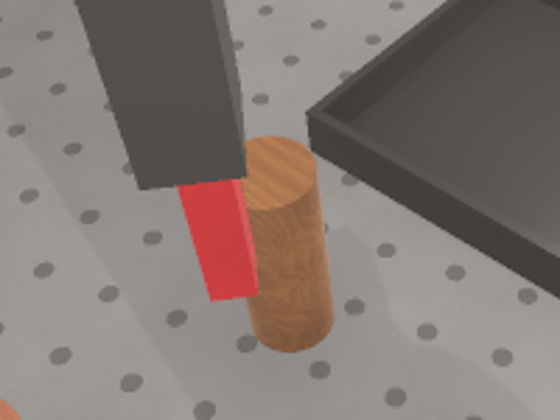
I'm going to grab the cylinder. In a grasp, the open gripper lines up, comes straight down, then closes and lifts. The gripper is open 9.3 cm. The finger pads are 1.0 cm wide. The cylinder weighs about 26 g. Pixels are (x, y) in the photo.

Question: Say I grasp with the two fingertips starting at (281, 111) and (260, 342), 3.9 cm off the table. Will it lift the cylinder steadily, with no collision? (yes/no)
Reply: yes
